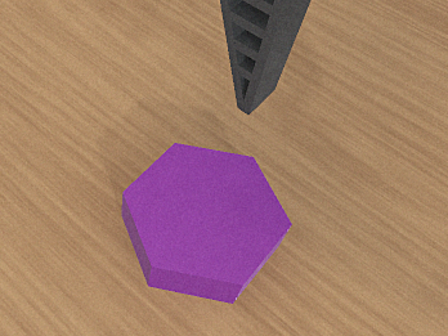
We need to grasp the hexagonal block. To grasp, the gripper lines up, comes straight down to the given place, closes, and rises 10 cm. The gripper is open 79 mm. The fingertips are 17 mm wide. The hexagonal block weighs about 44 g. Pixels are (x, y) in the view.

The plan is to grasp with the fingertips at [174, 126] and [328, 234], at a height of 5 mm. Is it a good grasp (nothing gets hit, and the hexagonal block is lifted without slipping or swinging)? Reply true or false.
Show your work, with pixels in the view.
Way in: clear.
The fingers overlap it by 13 mm from their tips.
They only catch its edge, so the first finger pushes it aside.
Answer: false
